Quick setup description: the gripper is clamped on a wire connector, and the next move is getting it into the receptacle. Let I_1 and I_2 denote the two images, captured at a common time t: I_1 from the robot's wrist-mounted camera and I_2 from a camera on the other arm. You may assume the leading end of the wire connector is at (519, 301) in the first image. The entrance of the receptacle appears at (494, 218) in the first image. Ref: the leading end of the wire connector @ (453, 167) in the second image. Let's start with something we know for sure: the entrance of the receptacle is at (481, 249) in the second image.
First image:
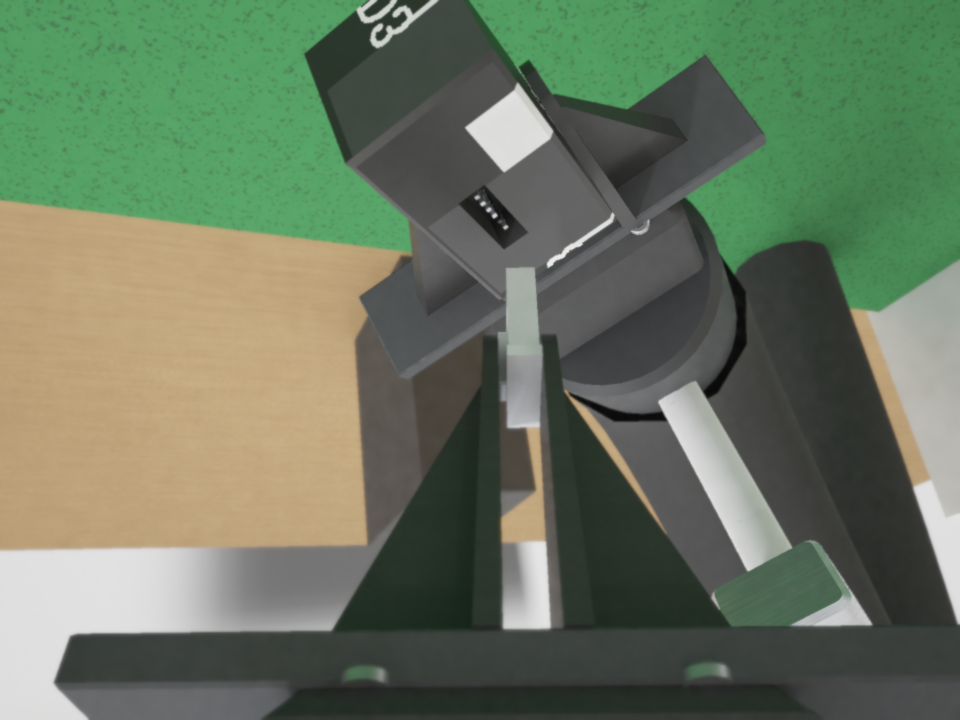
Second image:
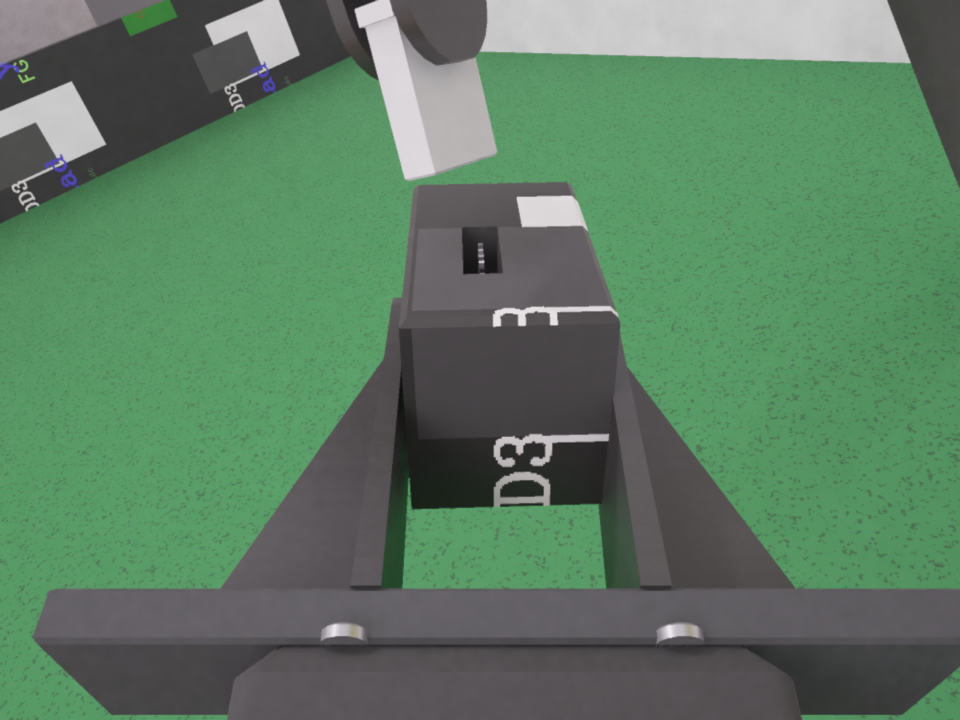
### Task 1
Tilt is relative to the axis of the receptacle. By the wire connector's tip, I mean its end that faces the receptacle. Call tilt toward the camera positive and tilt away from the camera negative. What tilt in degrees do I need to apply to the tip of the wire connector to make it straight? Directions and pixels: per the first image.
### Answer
+13°
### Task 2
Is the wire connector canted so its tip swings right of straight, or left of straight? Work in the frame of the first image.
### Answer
Right
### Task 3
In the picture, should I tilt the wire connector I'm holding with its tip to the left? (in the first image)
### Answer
Yes
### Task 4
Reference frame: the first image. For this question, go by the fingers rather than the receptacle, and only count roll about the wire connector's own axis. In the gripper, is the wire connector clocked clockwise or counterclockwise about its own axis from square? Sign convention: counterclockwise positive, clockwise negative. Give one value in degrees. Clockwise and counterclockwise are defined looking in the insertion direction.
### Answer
0
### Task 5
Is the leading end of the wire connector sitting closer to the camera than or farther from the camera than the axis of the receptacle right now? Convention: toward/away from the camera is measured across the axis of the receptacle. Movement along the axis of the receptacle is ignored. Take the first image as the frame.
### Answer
Farther
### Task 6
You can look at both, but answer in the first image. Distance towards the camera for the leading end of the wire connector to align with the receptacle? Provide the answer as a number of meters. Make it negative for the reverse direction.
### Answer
0.006
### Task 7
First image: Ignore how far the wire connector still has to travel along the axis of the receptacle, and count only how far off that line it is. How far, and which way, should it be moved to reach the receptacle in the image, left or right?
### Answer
2 mm right
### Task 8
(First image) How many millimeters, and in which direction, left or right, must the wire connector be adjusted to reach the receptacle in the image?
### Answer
2 mm, right
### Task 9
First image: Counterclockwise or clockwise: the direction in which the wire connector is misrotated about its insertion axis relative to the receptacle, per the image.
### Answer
clockwise
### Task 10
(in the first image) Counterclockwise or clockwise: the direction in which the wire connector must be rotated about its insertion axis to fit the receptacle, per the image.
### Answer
counterclockwise
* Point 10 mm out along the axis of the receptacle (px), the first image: (515, 260)
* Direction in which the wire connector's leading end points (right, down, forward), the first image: [0.00, -0.73, 0.68]
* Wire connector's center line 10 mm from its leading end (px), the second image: (433, 86)
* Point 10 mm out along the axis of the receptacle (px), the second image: (480, 180)
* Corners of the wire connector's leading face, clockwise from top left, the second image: (405, 181), (469, 160), (497, 154), (435, 175)
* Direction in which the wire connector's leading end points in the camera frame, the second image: [0.23, 0.93, 0.27]
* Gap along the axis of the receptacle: 0.014 m
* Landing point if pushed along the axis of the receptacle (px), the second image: (456, 265)
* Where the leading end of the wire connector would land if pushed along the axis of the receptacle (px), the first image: (492, 244)
